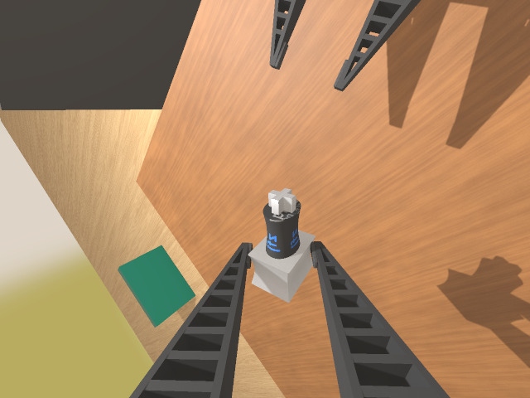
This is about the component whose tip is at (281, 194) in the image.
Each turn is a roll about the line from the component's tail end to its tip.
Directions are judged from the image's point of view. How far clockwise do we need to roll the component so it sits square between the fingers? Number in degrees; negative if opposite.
-31.3
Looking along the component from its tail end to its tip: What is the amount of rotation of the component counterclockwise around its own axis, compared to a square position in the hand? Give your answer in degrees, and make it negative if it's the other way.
31.3
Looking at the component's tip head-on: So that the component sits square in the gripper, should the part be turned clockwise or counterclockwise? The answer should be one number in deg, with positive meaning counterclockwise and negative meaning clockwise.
31.3
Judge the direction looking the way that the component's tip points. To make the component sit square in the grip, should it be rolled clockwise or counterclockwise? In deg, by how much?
clockwise, 31.3°
